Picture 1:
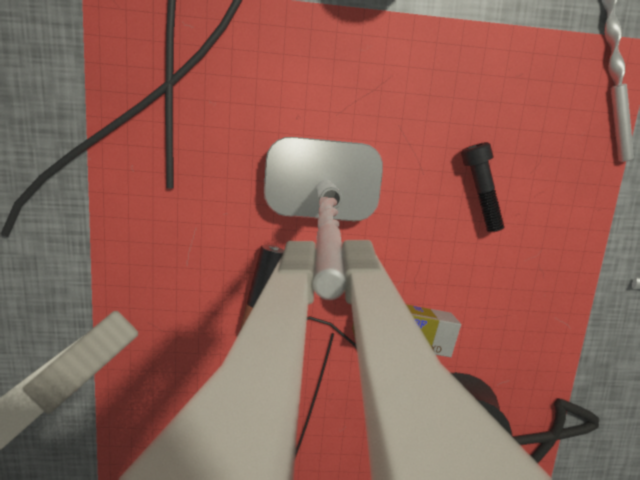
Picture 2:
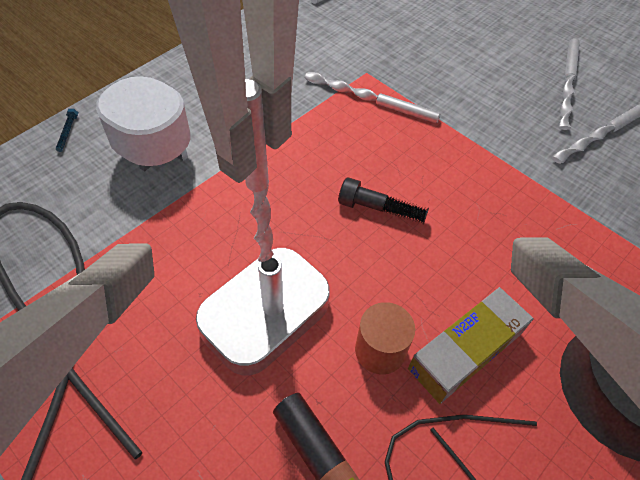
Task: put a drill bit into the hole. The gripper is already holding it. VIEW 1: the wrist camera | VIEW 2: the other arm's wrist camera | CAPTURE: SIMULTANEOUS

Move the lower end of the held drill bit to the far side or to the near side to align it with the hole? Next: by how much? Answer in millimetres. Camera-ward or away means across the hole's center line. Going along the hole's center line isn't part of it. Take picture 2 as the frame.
1.5 mm to the far side
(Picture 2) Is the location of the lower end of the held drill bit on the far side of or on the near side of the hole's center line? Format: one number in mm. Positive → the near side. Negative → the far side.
+1.5
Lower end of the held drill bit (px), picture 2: (265, 256)
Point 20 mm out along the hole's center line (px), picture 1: (335, 205)
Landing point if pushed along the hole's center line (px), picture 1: (326, 199)
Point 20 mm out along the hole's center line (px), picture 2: (267, 237)
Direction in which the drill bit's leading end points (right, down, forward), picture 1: [0.01, -0.28, 0.96]
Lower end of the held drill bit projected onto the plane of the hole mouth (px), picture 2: (266, 268)
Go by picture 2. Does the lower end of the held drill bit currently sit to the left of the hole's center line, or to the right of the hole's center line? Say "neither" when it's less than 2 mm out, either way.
neither
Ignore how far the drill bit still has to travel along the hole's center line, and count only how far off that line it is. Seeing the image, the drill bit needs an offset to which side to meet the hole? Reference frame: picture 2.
The right
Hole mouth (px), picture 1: (331, 198)
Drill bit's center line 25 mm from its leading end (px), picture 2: (262, 224)
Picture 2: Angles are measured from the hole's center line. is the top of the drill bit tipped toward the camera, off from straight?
yes
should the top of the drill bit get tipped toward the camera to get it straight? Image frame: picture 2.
no
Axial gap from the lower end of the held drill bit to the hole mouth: 8.5 mm
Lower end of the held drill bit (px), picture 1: (328, 201)
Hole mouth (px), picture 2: (269, 264)
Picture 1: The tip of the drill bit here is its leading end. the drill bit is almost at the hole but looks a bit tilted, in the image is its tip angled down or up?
its tip is angled up.
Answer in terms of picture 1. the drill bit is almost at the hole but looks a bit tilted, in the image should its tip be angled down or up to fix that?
its tip should be angled down.
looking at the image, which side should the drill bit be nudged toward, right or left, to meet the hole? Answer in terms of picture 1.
right
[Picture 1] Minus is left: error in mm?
-2.1 mm
